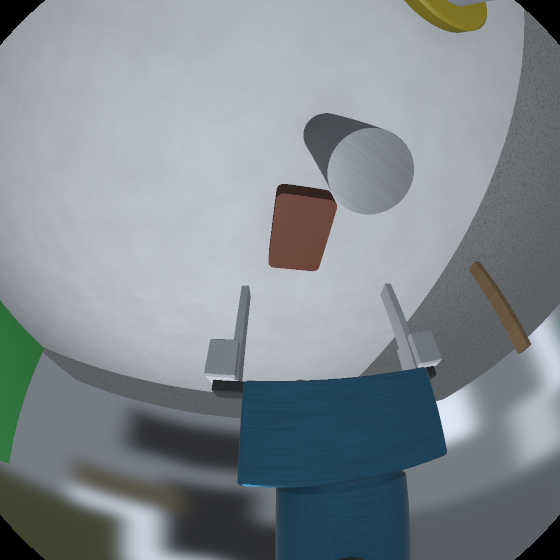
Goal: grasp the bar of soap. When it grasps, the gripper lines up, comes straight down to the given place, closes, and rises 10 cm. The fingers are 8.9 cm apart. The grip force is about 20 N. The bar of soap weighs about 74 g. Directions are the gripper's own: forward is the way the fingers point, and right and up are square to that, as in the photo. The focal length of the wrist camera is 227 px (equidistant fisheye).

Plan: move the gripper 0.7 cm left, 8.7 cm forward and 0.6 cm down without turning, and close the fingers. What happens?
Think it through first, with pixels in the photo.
Open fingertips: (252, 228) and (344, 228)
Their height above the table: 0.8 cm
Way in: clear.
The fingers overlap it by 1.5 cm from their tips.
Width at the pads: 5.2 cm
Once gripped, the pads press on it about 10° from head-on.
Weight: about 74 g
Center of mass: (299, 230), 0.0 cm horizontally from the middle of where it's gripped
The pads can hold that.
Answer: It's held firmly, and lifts cleanly.

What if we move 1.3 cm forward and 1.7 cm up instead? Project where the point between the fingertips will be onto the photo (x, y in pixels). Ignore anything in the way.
(319, 257)

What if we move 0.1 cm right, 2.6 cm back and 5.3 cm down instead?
(315, 363)

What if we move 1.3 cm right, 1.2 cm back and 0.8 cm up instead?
(344, 295)

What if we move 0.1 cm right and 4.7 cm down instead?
(313, 330)
